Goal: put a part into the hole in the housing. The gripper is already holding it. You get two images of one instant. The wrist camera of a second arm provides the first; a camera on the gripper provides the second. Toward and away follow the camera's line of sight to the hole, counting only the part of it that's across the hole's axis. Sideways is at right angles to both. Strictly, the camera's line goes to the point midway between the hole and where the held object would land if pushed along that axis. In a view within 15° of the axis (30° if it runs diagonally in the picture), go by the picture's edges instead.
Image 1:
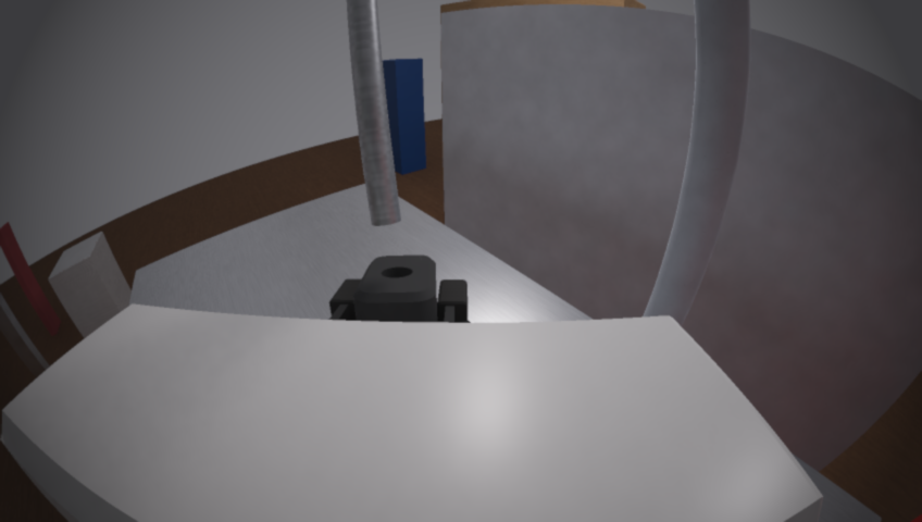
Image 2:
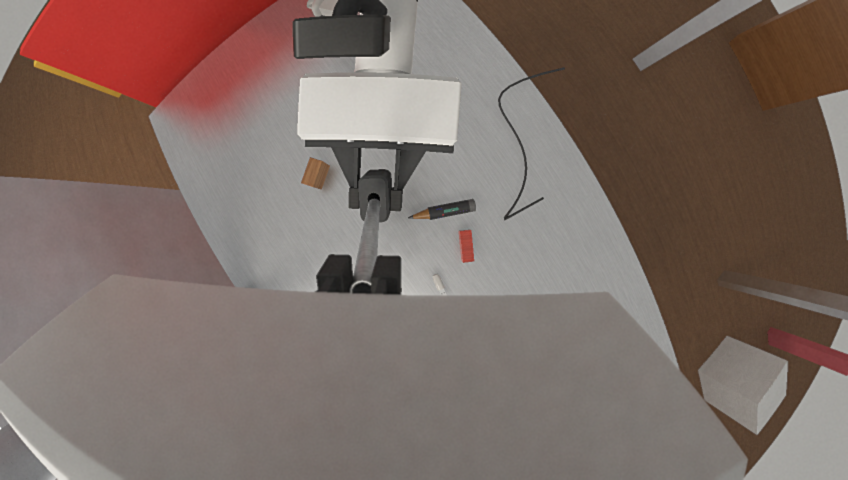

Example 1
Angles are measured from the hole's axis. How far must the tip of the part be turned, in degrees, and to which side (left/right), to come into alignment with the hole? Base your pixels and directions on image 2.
4.5 degrees, right

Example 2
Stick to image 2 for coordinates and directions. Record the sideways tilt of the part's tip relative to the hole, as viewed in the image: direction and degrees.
Left, 4.5°

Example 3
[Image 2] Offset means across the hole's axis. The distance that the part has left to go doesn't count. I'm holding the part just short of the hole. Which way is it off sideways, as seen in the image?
Right.

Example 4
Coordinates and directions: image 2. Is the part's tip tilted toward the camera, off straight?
No.

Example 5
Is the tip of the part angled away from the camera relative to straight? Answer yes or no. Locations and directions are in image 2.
yes

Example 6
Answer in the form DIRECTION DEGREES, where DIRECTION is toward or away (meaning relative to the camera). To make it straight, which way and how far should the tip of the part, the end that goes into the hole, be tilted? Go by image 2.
toward 3.4
